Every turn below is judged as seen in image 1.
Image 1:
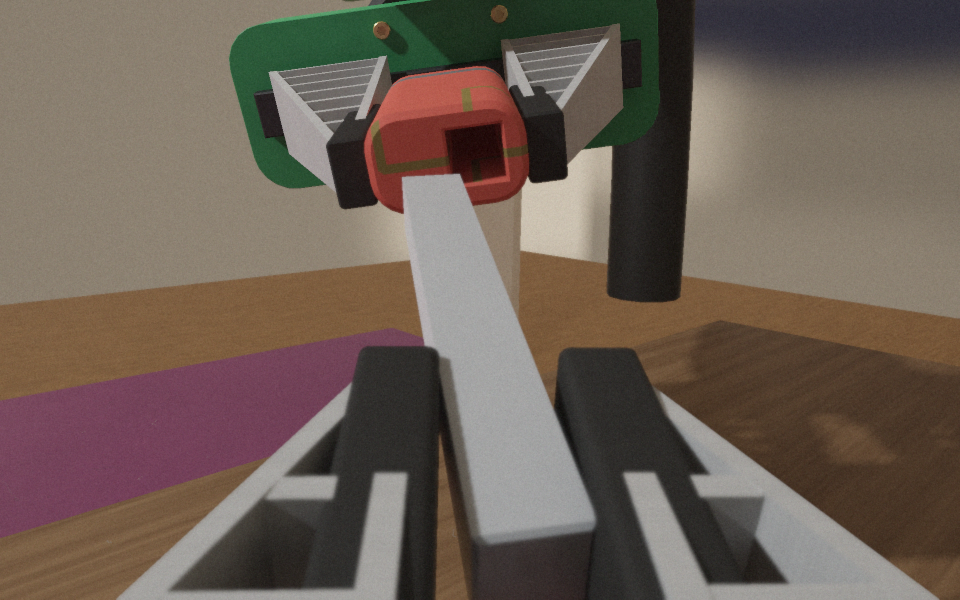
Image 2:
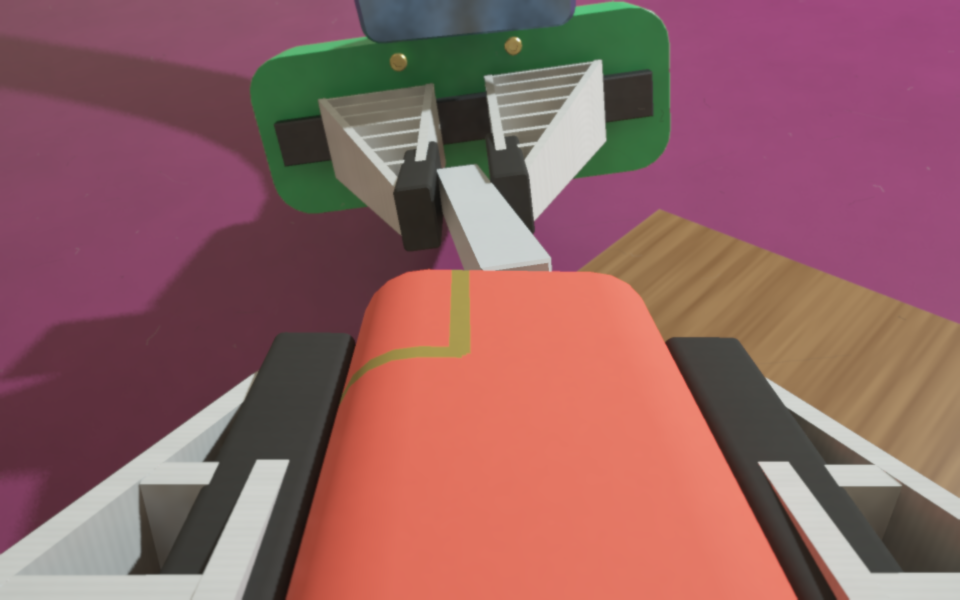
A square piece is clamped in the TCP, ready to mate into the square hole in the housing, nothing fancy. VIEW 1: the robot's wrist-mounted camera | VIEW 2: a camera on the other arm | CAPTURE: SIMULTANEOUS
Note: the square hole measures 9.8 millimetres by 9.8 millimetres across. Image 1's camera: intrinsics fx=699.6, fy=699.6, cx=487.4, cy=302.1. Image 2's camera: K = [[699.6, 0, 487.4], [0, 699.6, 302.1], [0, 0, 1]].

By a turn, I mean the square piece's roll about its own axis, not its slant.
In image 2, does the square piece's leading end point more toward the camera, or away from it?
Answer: toward

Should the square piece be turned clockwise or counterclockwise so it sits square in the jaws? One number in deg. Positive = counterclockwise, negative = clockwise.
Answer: -2
